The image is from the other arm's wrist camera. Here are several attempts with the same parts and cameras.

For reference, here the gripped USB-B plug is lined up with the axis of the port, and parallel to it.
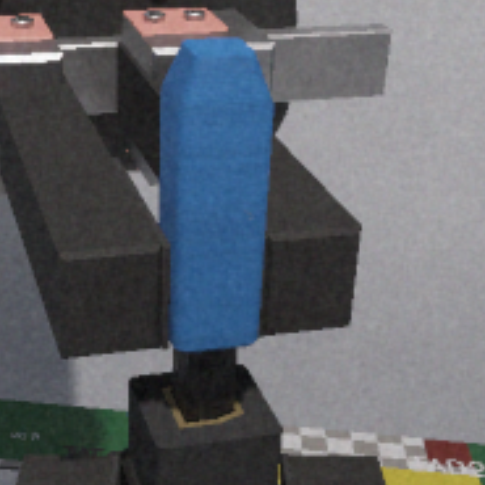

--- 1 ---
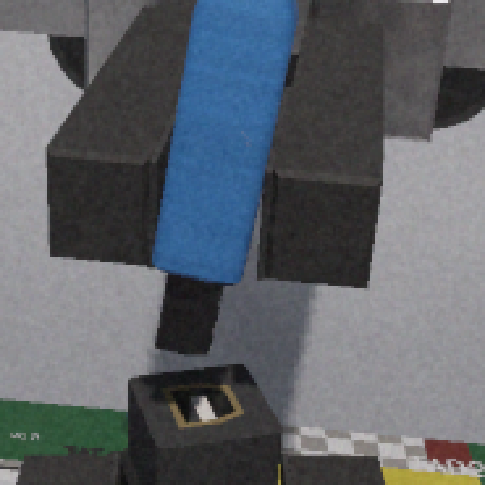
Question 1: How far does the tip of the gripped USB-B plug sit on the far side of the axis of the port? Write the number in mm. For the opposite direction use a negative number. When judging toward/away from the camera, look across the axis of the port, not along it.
-0.9
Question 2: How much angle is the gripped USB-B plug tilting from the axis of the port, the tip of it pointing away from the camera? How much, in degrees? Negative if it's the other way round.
-3
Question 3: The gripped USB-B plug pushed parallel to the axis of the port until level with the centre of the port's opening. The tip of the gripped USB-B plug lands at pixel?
(183, 406)

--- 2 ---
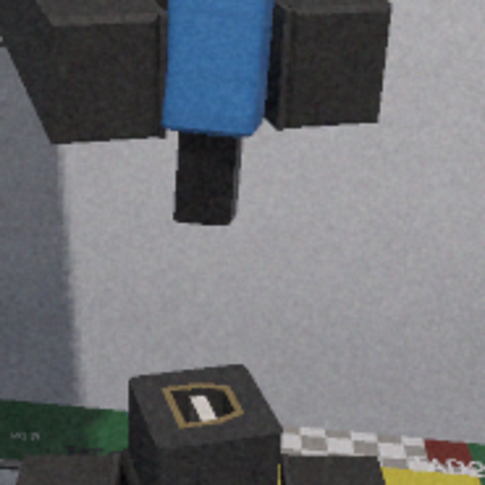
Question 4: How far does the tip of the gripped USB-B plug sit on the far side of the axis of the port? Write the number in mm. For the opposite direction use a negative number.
+2.0
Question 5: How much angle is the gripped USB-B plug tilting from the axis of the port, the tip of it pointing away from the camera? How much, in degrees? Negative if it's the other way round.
-9
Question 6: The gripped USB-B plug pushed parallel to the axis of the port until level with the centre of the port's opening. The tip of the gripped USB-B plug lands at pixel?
(199, 395)
